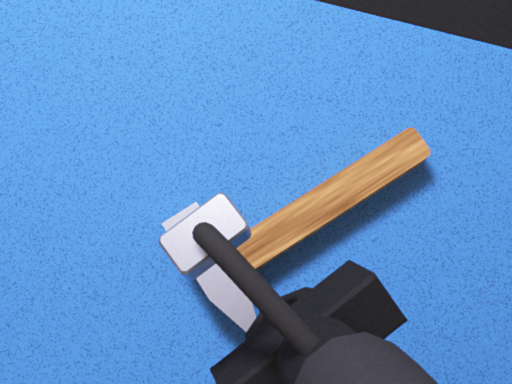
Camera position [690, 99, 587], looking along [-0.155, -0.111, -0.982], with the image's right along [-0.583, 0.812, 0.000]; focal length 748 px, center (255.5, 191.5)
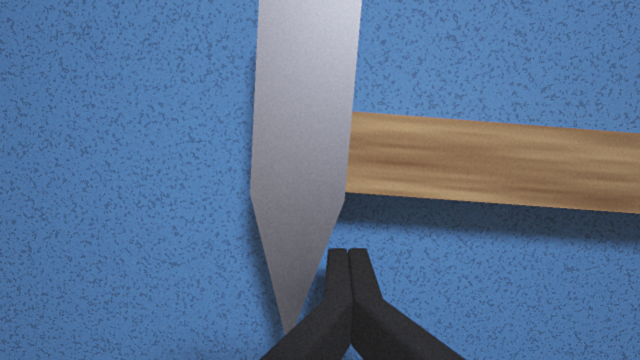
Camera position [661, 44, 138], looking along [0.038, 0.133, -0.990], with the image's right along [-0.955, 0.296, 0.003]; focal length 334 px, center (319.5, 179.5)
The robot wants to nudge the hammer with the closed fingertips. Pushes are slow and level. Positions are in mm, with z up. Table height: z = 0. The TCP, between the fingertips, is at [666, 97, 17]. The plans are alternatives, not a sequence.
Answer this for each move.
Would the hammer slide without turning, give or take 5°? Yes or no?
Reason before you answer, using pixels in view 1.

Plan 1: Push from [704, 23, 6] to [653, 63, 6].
Center of mass: [224, 262]
Path: [165, 293] to [245, 269]
Looking along the push, its line passes 9 mm right of the center of mass.
Pushing on the right turns it counterclockwise.
Answer: No

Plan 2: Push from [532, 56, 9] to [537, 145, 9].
Center of mass: [224, 262]
Path: [327, 140] to [416, 210]
Looking along the push, its line passes 127 mm left of the center of mass.
Pushing on the left turns it clockwise.
Answer: No

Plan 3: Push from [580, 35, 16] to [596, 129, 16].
Center of mass: [224, 262]
Path: [270, 171] to [358, 258]
Looking along the push, its line passes 75 mm left of the center of mass.
Pushing on the left turns it clockwise.
Answer: No

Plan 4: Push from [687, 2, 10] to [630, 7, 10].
Center of mass: [224, 262]
Path: [155, 259] to [204, 204]
Looking along the push, its line passes 42 mm left of the center of mass.
Pushing on the left turns it clockwise.
Answer: No
